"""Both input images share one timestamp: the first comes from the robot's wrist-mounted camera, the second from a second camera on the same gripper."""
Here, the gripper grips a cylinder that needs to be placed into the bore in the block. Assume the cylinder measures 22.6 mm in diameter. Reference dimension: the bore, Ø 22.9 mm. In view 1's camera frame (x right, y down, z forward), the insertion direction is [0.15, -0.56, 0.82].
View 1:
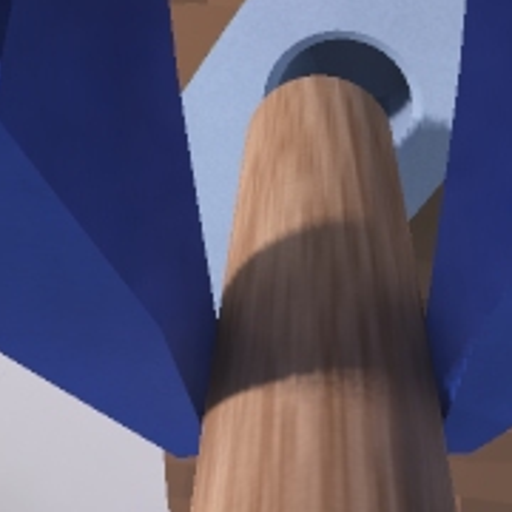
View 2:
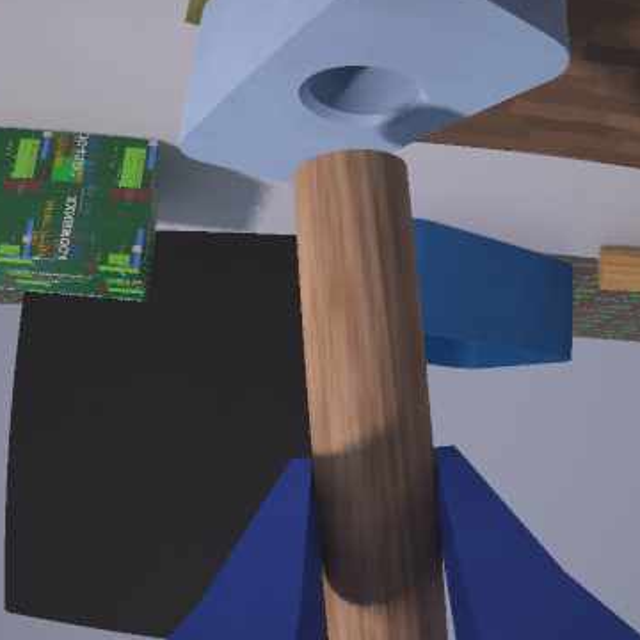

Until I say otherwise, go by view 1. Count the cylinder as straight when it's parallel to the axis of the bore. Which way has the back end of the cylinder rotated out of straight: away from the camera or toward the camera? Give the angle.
Toward the camera, 3°
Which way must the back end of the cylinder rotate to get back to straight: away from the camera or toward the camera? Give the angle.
Away from the camera, 3°
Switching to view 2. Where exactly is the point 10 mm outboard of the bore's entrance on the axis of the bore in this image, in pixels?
(360, 141)
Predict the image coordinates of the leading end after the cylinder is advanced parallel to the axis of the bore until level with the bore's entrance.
(356, 99)
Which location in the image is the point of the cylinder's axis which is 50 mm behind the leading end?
(370, 425)
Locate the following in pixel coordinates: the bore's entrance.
(363, 98)
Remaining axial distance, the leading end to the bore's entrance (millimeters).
16.7 mm
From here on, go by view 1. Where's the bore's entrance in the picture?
(342, 107)
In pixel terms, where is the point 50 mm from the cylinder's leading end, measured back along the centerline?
(321, 305)
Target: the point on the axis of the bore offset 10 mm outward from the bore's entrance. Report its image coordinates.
(334, 127)
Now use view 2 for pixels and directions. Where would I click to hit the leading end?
(350, 172)
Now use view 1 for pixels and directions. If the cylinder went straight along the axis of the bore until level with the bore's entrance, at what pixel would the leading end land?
(333, 110)
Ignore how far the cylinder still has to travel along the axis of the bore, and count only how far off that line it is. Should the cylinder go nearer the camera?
Yes
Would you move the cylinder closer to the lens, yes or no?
Yes
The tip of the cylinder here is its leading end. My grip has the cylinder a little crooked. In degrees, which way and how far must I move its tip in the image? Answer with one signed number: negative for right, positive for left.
-8°
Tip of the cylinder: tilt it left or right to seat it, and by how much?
Right by 8°
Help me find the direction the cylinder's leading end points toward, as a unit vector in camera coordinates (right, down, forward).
[0.00, -0.56, 0.83]
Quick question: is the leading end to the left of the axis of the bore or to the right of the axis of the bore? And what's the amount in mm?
left, 1.2 mm
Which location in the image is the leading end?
(319, 145)
